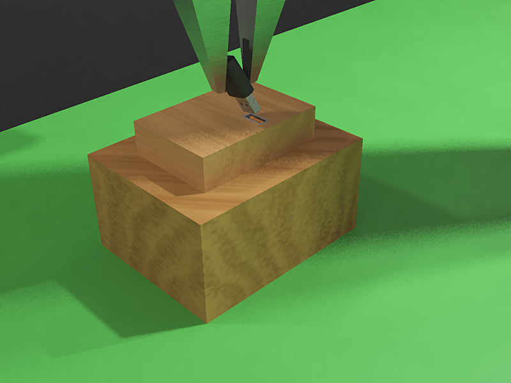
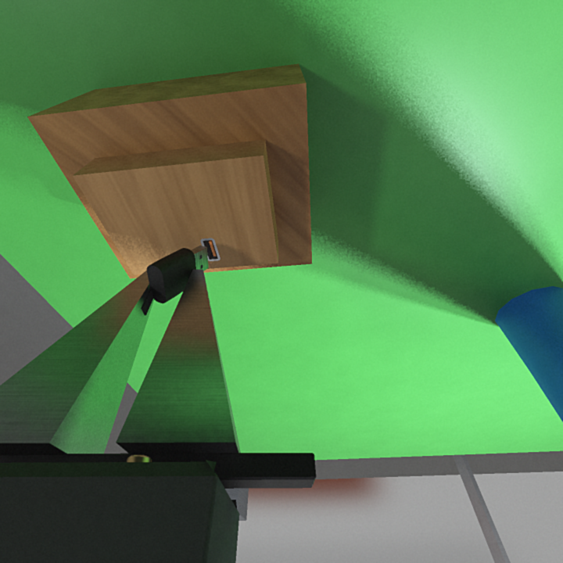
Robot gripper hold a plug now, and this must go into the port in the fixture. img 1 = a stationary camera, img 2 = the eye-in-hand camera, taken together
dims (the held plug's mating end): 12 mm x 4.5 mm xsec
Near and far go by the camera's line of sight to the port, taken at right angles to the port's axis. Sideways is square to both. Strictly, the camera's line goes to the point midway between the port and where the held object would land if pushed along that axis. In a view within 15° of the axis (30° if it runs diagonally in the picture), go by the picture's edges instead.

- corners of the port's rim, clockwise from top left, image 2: (202, 240), (212, 239), (218, 258), (209, 259)
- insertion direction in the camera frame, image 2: [-0.01, -0.69, 0.73]
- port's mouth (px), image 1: (255, 118)
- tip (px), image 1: (252, 110)
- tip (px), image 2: (204, 256)
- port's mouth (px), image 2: (210, 250)
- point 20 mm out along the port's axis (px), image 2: (203, 275)

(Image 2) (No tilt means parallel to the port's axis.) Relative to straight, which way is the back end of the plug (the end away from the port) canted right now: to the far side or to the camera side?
Camera side

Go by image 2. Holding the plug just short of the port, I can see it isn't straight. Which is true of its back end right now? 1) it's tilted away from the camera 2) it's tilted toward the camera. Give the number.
2
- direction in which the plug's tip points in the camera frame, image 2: [0.38, -0.43, 0.82]
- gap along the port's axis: 5.6 mm
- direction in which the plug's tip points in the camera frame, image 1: [0.47, 0.72, 0.51]
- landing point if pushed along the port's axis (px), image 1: (252, 119)
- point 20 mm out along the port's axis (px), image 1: (255, 84)

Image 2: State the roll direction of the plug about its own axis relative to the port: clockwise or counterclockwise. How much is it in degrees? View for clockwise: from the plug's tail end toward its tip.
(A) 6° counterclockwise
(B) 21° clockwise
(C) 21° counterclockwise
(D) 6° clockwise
D
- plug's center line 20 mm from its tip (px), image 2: (177, 272)
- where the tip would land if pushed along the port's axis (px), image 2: (206, 250)

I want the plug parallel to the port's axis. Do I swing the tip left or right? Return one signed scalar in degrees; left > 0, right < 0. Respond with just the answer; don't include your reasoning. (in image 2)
+27

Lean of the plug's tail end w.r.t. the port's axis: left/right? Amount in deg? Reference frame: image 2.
left, 27°

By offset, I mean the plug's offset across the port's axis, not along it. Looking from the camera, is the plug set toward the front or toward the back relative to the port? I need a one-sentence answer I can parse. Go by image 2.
It is set toward the back.

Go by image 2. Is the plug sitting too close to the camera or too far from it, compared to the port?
Too far

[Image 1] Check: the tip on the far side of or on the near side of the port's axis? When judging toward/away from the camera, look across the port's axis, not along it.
near side

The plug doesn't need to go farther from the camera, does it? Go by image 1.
Yes, it does.

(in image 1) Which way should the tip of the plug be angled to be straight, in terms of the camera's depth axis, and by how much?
Toward the camera, 3°
